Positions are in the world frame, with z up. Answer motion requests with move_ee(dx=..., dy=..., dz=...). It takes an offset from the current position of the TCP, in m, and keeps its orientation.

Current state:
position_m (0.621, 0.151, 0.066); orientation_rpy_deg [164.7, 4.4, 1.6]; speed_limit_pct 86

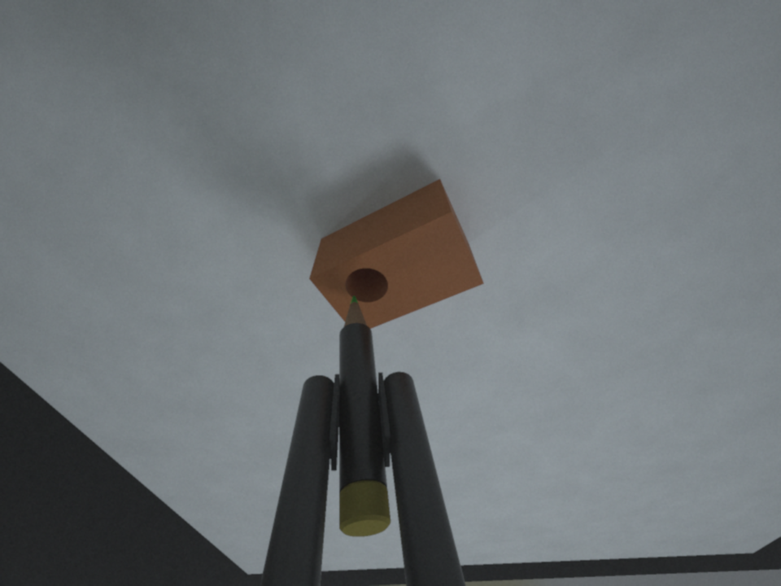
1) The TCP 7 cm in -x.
move_ee(dx=-0.070, dy=0.000, dz=0.000)
